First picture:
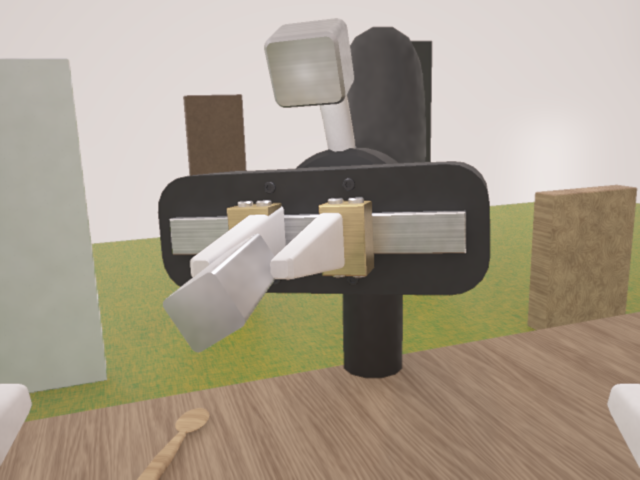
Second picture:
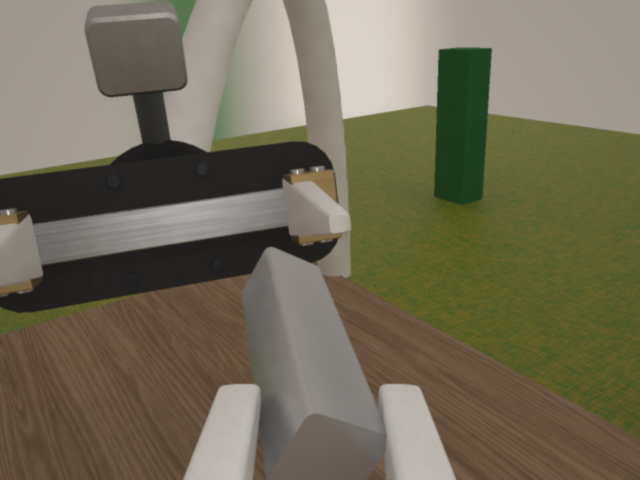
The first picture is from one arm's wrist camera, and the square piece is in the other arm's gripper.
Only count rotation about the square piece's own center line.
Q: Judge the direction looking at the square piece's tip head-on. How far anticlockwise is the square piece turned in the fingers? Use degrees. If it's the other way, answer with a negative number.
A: 29
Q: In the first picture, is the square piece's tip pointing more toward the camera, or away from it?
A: Toward
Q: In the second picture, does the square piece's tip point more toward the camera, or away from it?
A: Away
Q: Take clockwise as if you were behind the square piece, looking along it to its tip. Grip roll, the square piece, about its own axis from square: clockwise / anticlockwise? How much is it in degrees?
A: Clockwise, 29 degrees
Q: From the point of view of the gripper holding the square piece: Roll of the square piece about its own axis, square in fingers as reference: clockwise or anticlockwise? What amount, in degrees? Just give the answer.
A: Clockwise, 29 degrees
